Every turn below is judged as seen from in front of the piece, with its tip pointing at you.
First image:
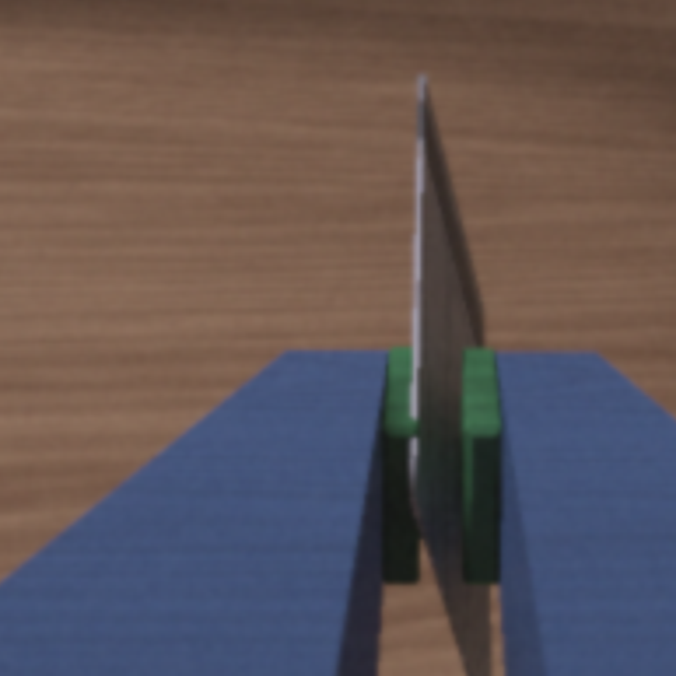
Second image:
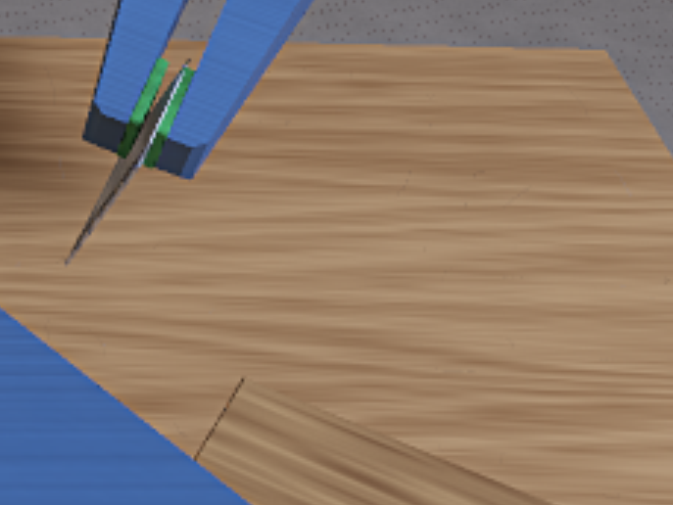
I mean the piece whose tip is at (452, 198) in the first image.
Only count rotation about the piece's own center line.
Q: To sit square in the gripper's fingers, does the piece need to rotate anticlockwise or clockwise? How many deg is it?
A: anticlockwise, 12.9 degrees

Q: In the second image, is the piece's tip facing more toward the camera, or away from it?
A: toward

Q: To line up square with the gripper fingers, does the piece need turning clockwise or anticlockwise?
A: anticlockwise
